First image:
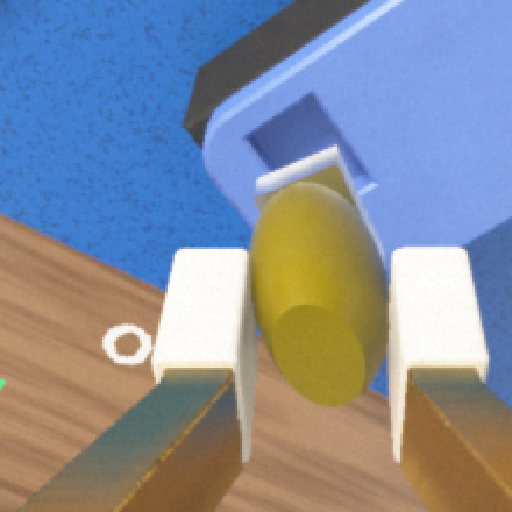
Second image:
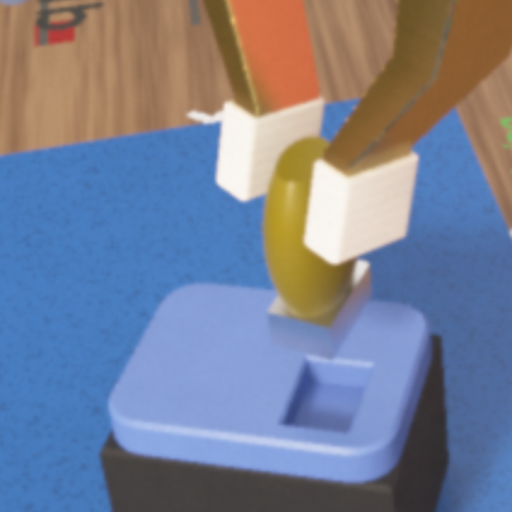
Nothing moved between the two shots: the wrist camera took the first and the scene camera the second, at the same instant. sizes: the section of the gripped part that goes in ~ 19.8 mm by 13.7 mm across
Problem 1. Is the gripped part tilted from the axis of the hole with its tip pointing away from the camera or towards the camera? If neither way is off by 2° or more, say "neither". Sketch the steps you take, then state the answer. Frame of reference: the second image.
Tip at (323, 321)
30 mm back along its center line: (310, 212)
If it were straight, that would be at (309, 204)
The difference has a component of 8.0 px towards the camera
At about 2.99 px/mm, that's 8.0 / 2.99 = 2.7 mm
Its rear end leans asin(2.7 / 30) = 5° that way, so its tip points away from the camera
So: away

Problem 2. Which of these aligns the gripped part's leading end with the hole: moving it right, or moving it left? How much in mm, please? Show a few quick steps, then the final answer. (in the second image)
Tip at (323, 321), hole at (327, 393)
Gap along the axis ≈ 18.2 mm
Pushed straight in, it lands at (330, 387)
Its miss has a component of 3.8 px right
Scale that way ≈ 4.71 px/mm
Offset = 3.8 / 4.71 = 0.8 mm
So: left, 0.8 mm

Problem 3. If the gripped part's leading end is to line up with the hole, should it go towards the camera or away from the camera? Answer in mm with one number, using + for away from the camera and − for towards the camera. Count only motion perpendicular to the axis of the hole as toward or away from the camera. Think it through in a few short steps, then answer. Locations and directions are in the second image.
The second image: tip at (323, 321), hole at (327, 393)
The first image: tip at (322, 213), hole at (310, 161)
Let g be the gap along the axis, d the offset away from the second image's camera, and s the offset to the right in the second image
s ≈ 0.8 mm
In the second image it looks 14.7 mm out along the axis: 0.74 g + 0.67 d = 14.7
In the first image it looks 0.8 mm across the axis (right is positive): 0.72 d - 0.69 s = 0.8
Solving: g = 18.2 mm, d = 1.9 mm
So: -1.9

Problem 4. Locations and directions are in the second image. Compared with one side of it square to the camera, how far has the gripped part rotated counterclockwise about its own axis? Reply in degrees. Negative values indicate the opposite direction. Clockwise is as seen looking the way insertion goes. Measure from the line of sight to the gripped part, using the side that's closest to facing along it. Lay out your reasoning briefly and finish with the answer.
Across its tip, its midline runs from (294, 313) to (351, 329)
Square to the camera, that would run from (291, 325) to (354, 317)
So it's rolled about 30° clockwise
So: -30

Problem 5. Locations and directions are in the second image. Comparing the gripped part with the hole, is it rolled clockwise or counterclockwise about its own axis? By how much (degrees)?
clockwise, 10°

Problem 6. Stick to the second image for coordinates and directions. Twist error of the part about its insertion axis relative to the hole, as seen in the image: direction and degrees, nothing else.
clockwise 10°

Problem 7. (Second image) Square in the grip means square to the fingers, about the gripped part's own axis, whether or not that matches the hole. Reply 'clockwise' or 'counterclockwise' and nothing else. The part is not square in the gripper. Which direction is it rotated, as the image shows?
counterclockwise

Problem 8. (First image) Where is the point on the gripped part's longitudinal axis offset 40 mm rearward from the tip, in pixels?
(319, 340)

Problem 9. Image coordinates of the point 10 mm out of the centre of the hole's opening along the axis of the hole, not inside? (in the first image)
(313, 183)

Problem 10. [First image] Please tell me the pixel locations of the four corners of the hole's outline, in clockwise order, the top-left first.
(245, 139), (312, 95), (373, 183), (309, 223)

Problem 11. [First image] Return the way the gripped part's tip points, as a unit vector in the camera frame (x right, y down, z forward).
[0.01, -0.43, 0.90]

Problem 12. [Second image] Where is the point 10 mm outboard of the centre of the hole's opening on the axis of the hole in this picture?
(323, 357)

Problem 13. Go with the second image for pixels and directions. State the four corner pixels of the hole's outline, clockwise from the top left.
(307, 357), (371, 364), (347, 431), (281, 422)

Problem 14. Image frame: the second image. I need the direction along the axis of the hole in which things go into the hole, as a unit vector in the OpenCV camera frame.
[0.07, 0.84, 0.54]

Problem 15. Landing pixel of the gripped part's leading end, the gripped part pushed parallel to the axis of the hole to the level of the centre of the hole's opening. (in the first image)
(316, 170)

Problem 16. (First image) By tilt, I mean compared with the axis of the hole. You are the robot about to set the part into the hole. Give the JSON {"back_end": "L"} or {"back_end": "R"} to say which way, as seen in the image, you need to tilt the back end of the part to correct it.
{"back_end": "R"}
